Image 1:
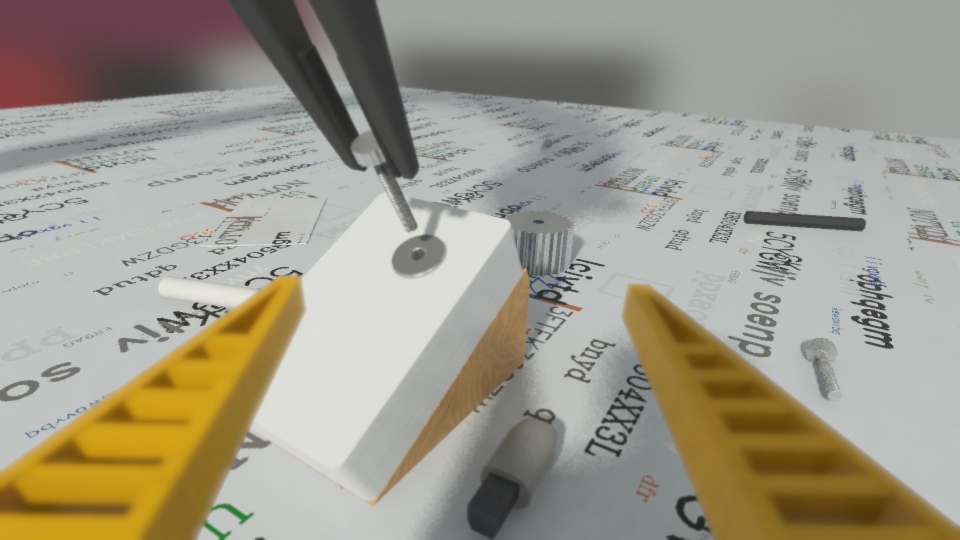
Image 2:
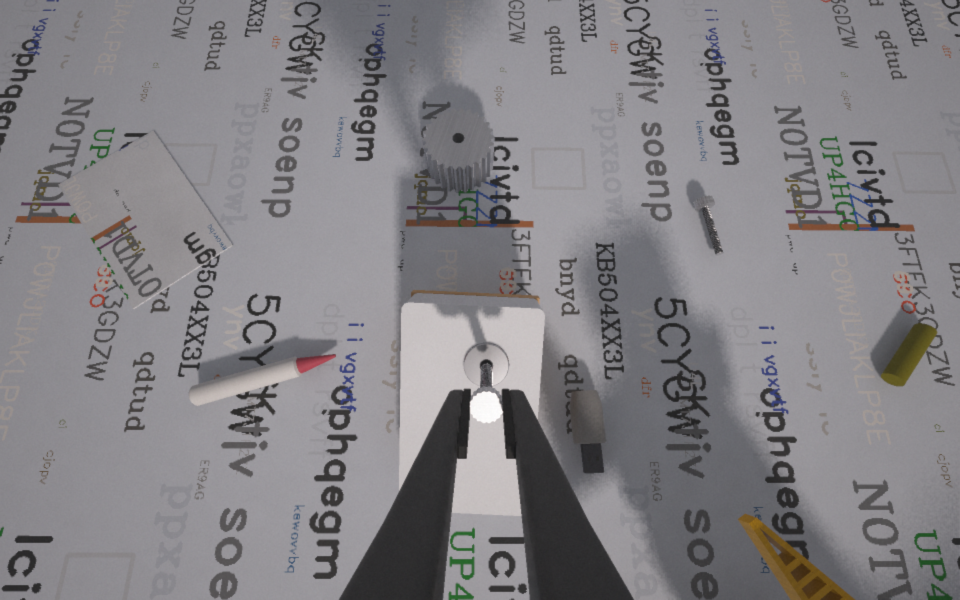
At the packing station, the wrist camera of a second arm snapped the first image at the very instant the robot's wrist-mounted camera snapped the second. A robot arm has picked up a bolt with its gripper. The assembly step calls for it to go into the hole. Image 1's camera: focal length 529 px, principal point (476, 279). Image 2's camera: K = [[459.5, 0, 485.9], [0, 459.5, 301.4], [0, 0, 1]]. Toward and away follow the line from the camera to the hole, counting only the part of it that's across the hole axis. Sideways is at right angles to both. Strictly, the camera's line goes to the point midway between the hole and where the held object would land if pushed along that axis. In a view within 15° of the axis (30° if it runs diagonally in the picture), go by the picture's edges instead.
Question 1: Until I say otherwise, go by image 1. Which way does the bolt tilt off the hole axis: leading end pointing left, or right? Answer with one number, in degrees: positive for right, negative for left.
+1
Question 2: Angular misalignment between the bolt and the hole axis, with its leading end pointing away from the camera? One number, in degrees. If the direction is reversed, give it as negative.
+2
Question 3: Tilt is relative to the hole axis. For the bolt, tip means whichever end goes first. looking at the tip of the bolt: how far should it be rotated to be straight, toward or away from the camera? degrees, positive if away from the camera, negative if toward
-2°
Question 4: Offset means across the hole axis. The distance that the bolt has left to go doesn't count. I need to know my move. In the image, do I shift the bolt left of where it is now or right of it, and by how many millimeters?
Left of it, 1 mm
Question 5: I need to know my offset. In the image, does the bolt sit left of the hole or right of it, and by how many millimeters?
Right of it, 1 mm
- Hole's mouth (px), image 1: (417, 254)
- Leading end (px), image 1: (411, 228)
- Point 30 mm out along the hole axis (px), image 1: (380, 172)
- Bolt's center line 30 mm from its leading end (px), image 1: (369, 142)
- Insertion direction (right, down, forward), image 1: [0.23, 0.65, 0.73]
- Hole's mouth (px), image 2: (486, 365)
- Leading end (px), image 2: (486, 368)
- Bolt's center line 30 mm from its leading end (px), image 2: (486, 407)
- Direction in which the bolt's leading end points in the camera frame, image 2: [0.00, -0.22, 0.98]
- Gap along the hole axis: 9 mm
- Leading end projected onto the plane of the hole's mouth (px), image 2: (486, 360)
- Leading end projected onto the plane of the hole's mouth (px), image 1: (421, 249)
